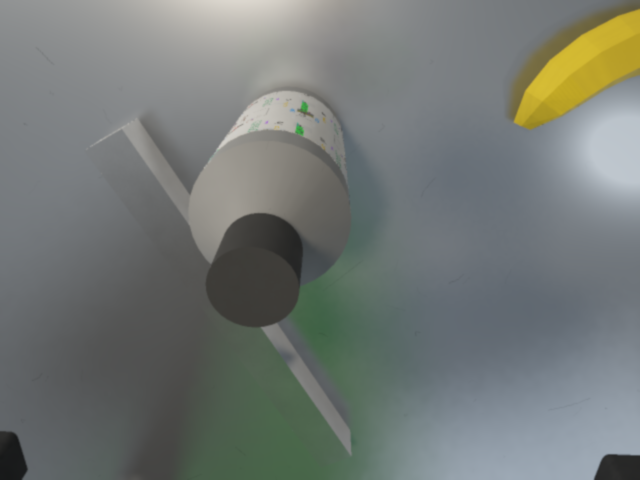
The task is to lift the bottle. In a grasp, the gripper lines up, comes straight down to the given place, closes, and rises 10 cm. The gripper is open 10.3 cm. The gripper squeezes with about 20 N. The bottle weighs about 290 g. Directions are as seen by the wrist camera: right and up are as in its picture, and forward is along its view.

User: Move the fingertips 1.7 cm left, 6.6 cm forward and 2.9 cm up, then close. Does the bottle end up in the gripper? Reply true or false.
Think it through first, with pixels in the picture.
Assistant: Open fingertips: (92, 269) and (424, 282)
Their height above the table: 16.1 cm
Way in: clear.
The fingers overlap it by 0.7 cm from their tips.
Width at the pads: 2.7 cm
Once gripped, the pads press on it head-on.
Weight: about 290 g
Center of mass: (280, 179), 0.1 cm horizontally from the middle of where it's gripped
The pads can hold that.
Answer: true
